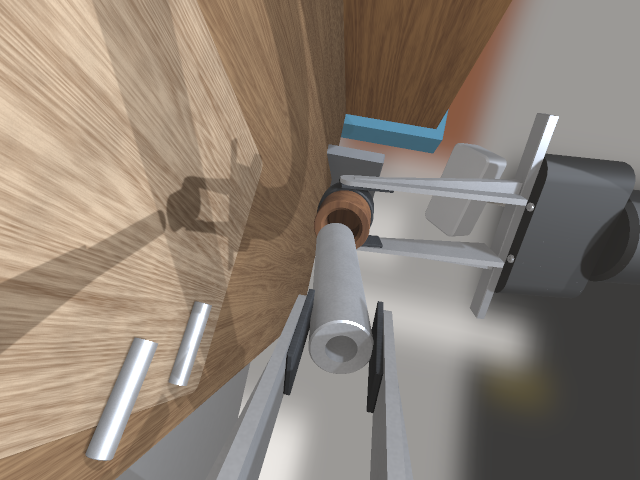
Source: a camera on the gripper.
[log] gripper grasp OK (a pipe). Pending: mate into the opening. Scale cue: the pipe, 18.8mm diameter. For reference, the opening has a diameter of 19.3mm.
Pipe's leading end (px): (335, 240)
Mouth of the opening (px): (341, 227)
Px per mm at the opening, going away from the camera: 1.7
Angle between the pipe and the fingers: 9°
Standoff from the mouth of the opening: 0.016 m
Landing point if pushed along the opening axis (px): (338, 228)
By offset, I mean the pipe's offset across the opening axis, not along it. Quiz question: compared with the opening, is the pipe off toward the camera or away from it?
Away from it
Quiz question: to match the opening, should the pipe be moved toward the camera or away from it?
Toward it
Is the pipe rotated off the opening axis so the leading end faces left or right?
Left
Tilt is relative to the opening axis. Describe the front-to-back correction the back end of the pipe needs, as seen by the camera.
Leaning away from the camera
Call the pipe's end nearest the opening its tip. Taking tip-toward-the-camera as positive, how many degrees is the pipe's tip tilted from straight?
-5 degrees
